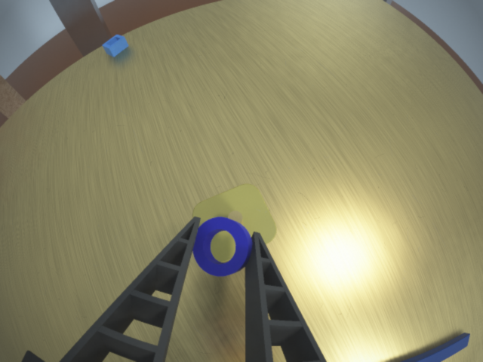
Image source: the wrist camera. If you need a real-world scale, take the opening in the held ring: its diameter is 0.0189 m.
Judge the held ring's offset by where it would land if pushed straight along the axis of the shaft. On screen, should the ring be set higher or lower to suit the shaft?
higher
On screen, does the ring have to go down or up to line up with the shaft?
Up
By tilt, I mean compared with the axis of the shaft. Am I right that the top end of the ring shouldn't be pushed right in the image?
No
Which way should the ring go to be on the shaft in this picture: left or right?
right
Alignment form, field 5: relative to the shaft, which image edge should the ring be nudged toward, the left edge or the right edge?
Right edge
